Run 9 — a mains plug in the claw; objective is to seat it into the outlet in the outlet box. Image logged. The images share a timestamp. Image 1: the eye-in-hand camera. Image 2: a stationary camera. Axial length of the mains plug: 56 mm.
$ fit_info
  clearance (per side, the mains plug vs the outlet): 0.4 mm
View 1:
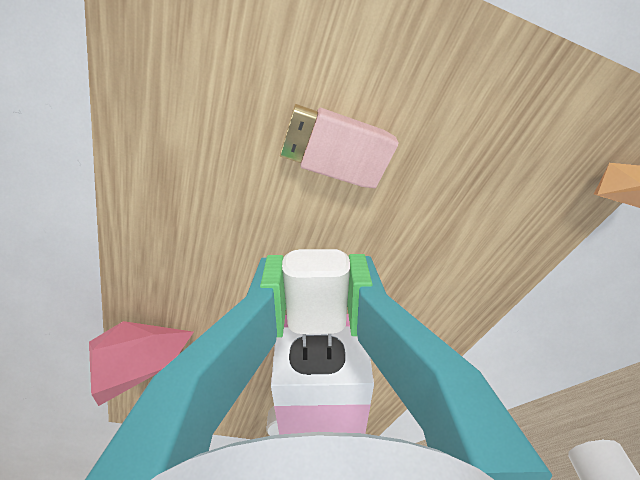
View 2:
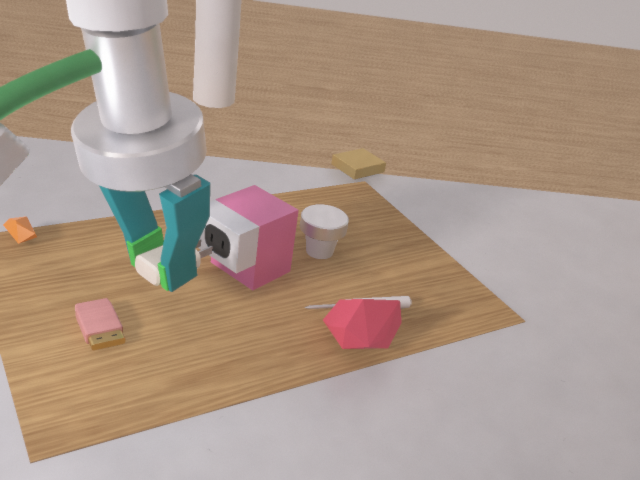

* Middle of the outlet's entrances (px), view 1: [317, 353]
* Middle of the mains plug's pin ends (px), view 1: [317, 341]
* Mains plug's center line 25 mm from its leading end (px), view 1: [316, 309]
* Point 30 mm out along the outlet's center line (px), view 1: [316, 317]
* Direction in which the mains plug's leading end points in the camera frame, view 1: [0.00, 0.78, 0.63]
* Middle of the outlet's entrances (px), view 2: [217, 241]
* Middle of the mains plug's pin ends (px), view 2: [206, 245]
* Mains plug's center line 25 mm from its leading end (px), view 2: [180, 256]
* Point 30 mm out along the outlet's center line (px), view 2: [186, 254]
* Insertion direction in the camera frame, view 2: [0.65, -0.31, 0.69]
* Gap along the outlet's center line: 10.9 mm
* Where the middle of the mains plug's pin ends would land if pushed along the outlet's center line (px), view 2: [217, 241]
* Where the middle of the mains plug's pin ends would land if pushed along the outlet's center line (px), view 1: [317, 353]
